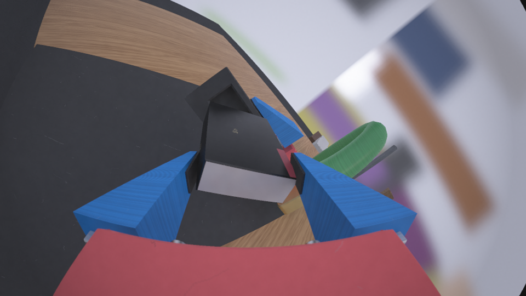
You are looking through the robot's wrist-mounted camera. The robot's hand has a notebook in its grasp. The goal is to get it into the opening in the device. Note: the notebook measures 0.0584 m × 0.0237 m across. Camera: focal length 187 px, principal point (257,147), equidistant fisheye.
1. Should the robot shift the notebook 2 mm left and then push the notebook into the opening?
No. That move goes the wrong way. Tilt the notebook's rear end 5.7° left and 8.4° towards the camera, pivoting on its tip. Turn it 34.8° clockwise, as seen from its rear end. Shift the notebook 2 mm right. Then push it straight in.
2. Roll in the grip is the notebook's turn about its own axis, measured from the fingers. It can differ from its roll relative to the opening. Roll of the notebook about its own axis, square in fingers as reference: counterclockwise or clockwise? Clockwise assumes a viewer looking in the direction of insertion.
Clockwise
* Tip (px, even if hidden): (235,120)
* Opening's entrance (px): (237,117)
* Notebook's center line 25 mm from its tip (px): (237,132)
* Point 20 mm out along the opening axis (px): (237,122)
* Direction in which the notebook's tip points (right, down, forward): [-0.19, -0.55, 0.82]
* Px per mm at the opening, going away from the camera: 0.9
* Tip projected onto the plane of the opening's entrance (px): (235,116)
